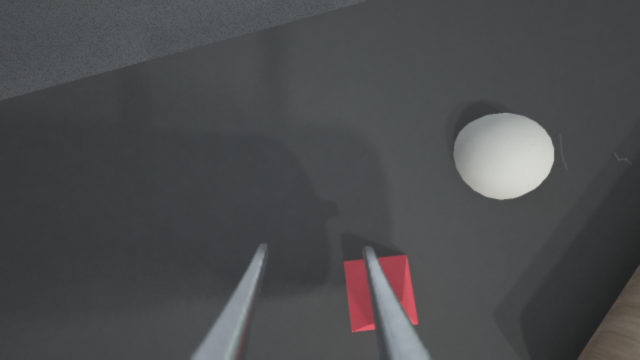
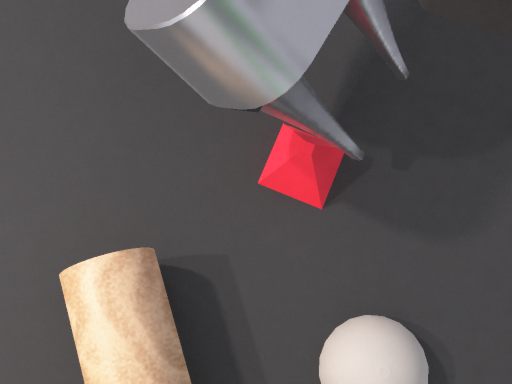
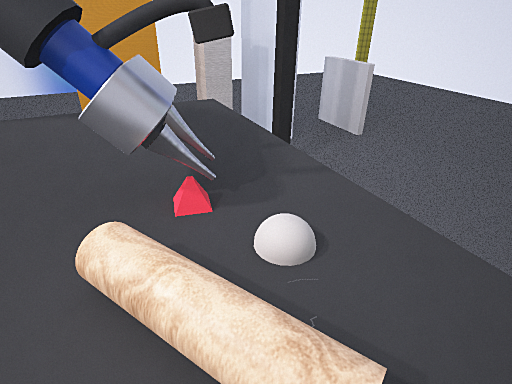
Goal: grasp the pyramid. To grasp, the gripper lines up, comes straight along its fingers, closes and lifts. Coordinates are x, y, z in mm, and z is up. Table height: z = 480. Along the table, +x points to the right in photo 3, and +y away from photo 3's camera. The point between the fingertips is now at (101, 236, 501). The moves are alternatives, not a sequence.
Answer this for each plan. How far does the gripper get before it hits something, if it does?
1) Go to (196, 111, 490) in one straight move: About 78 mm
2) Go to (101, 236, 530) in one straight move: All the way
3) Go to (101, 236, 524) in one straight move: All the way
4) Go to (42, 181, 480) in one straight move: About 7 mm
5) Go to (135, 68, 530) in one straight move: All the way
